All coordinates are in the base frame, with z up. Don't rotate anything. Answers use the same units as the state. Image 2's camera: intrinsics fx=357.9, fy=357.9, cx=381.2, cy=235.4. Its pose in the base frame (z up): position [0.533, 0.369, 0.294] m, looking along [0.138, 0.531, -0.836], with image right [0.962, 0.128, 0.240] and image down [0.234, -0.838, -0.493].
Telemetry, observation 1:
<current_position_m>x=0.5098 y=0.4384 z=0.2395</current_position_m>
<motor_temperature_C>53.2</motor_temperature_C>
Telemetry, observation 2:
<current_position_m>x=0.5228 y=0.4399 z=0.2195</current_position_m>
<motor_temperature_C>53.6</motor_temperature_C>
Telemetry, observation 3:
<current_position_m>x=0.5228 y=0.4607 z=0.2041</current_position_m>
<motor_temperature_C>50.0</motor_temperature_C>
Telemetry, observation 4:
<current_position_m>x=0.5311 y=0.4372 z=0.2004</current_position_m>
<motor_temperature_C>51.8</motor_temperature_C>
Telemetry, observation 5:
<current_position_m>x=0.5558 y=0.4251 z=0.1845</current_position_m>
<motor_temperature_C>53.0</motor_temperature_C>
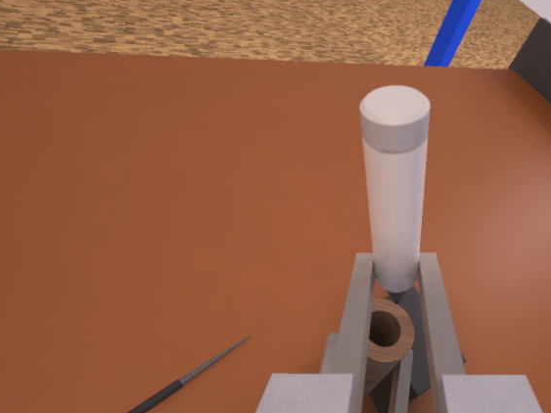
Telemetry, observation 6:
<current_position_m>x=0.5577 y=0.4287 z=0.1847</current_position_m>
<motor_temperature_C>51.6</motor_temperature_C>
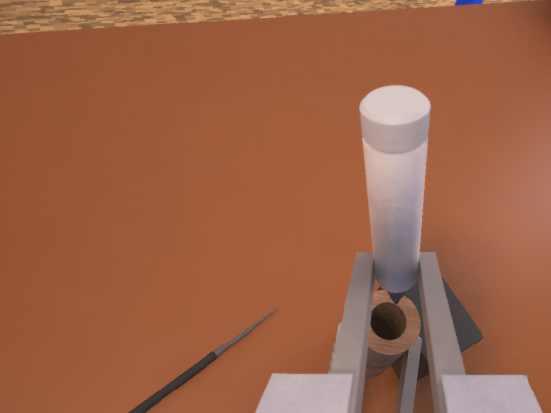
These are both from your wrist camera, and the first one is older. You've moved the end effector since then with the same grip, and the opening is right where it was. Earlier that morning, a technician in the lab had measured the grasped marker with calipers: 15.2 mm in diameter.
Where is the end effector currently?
x=0.5577 y=0.4287 z=0.1847

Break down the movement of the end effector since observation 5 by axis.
x=0.0019 y=0.0036 z=0.0002

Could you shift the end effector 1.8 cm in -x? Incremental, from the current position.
x=-0.0180 y=0.0000 z=0.0000
